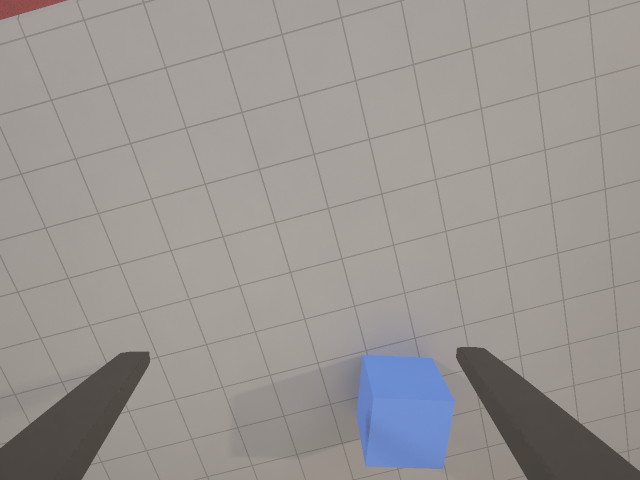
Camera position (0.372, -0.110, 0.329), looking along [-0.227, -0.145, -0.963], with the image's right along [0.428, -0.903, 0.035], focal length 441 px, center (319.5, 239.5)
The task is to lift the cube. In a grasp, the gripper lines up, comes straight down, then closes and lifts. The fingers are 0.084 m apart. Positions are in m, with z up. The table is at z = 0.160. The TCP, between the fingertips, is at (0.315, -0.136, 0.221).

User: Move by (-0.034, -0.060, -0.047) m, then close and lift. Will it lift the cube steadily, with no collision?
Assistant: Yes.
